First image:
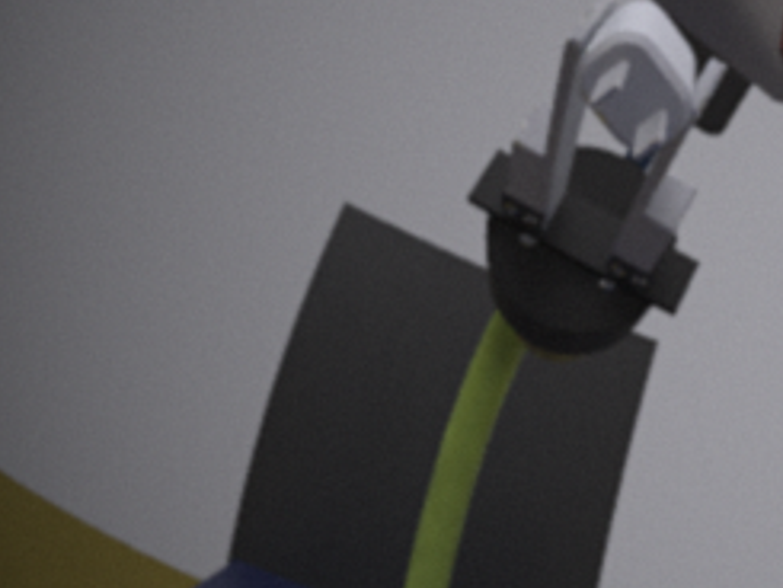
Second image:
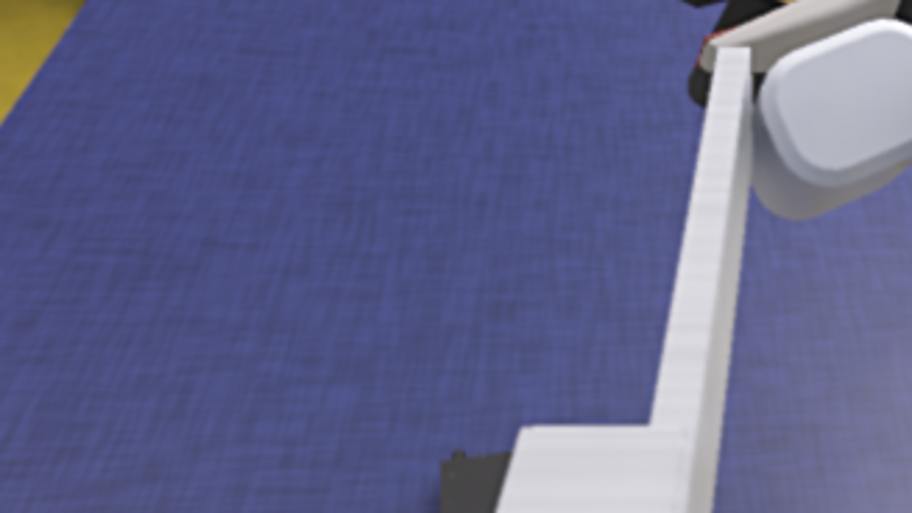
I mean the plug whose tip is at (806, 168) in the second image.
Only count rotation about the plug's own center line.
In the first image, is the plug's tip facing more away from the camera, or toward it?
toward
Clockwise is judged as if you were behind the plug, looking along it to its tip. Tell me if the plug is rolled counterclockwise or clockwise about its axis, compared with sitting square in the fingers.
counterclockwise
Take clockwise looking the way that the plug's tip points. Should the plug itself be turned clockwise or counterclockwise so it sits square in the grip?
clockwise
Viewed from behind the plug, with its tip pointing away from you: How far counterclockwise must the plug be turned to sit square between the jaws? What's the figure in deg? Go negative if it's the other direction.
-25
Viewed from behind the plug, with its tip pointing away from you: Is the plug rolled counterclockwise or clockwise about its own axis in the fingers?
counterclockwise
